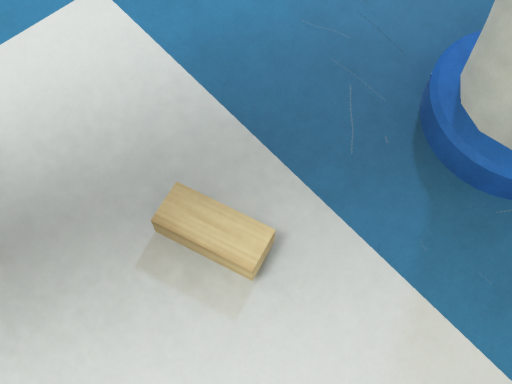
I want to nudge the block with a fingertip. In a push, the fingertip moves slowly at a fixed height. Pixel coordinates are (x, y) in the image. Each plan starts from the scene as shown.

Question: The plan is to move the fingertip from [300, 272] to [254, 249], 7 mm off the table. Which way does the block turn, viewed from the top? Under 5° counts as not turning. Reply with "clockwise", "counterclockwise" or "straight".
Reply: straight

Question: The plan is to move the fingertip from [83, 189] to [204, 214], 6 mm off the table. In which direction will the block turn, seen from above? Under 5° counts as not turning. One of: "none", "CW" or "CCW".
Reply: CW

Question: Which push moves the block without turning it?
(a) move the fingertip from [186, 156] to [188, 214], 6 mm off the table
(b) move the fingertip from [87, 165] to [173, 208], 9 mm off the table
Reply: (b)

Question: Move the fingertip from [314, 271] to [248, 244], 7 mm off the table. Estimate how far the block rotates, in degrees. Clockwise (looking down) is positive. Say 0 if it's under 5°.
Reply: 0

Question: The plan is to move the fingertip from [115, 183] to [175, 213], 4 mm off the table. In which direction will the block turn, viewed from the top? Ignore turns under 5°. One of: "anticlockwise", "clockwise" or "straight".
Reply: straight

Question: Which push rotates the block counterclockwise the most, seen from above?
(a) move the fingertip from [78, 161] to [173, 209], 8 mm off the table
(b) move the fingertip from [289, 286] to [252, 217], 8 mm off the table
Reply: (b)

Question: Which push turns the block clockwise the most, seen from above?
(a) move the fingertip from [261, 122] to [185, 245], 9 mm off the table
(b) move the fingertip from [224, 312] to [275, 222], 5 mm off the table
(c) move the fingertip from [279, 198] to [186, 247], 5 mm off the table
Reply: (c)

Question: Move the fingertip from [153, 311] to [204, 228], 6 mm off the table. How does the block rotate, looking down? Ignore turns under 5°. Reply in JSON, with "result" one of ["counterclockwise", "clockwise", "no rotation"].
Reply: {"result": "clockwise"}

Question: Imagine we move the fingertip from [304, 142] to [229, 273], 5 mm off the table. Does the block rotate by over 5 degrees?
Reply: Yes.
